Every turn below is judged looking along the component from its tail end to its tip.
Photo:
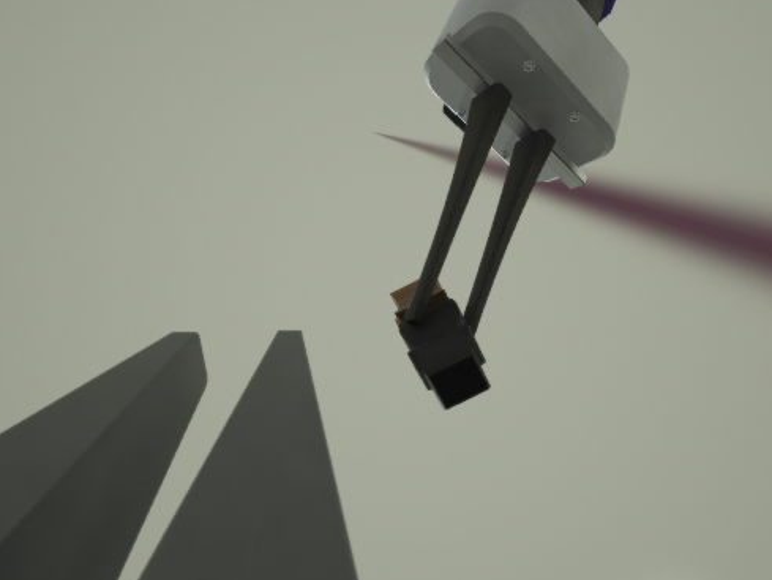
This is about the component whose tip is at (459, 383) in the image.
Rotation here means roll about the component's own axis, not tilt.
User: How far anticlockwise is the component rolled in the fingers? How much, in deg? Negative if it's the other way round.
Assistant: 24

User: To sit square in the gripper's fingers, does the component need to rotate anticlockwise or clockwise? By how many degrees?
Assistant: clockwise, 24°
